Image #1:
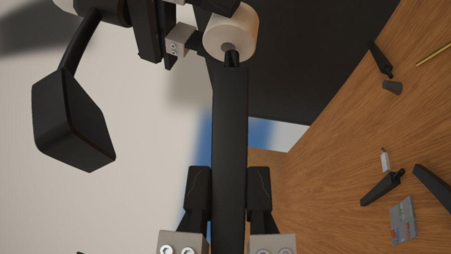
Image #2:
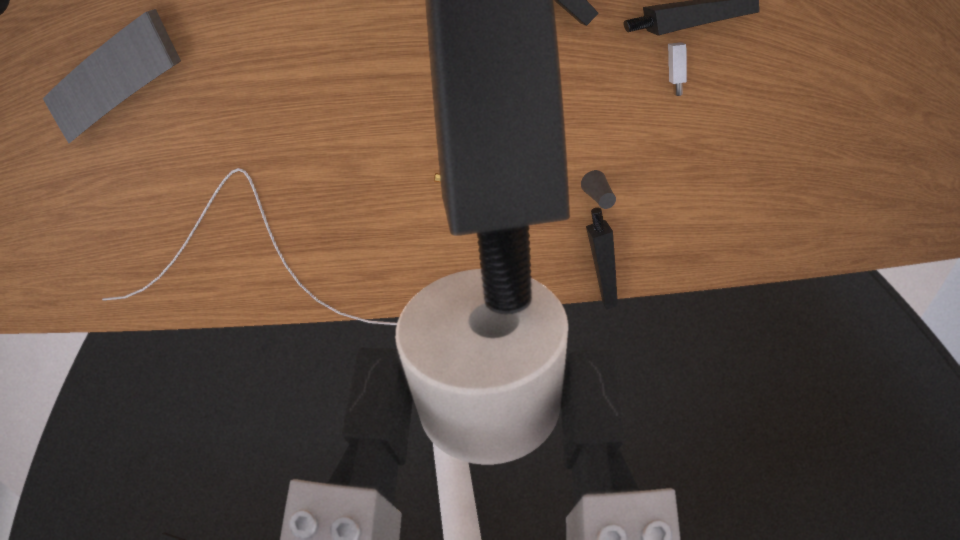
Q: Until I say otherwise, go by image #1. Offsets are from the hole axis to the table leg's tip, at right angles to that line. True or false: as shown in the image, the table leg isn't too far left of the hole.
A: True

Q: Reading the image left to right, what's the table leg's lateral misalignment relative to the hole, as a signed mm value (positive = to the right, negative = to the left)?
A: +3.2 mm

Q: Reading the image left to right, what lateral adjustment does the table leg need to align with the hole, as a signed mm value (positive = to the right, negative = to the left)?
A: -3.2 mm

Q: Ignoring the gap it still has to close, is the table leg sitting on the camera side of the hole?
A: No

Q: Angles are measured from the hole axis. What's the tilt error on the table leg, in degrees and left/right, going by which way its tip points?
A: 8° left

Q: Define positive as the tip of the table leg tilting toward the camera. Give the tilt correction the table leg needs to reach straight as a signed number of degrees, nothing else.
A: 2

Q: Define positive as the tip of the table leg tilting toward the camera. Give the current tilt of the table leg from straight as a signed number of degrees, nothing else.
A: -2

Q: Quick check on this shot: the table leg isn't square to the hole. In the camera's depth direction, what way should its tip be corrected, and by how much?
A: Toward the camera, 2°
